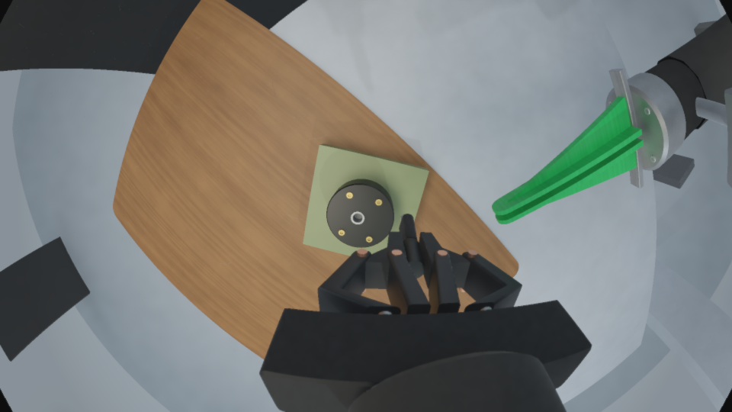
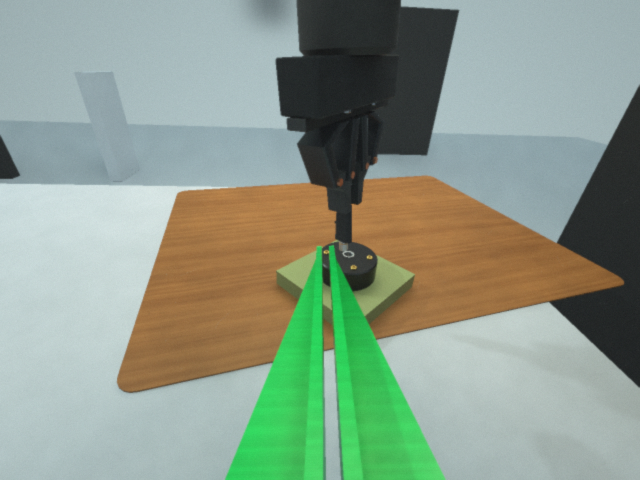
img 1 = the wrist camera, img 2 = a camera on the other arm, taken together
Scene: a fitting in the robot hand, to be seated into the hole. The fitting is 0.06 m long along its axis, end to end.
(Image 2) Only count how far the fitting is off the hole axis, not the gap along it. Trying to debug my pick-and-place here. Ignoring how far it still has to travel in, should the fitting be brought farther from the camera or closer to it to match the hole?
Farther
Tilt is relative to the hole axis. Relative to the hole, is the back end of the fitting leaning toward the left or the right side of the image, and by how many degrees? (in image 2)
Toward the left side, 4 degrees
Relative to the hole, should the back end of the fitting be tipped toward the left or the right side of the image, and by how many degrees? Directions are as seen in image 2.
Toward the right side, 4 degrees
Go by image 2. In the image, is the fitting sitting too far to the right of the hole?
No
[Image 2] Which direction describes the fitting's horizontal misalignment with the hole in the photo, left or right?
Left
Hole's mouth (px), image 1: (357, 218)
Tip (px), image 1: (405, 218)
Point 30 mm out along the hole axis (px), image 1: (353, 232)
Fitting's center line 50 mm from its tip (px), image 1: (412, 258)
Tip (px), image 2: (343, 249)
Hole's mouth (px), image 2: (348, 254)
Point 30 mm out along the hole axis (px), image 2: (351, 225)
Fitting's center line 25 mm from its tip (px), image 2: (343, 220)
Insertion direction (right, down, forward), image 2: [-0.04, 0.86, 0.51]
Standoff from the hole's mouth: 28 mm
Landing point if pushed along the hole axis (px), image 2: (340, 277)
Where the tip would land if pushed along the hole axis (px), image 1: (402, 206)
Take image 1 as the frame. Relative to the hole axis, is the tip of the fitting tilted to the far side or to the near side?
Near side
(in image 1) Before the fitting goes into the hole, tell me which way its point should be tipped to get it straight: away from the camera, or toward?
Away
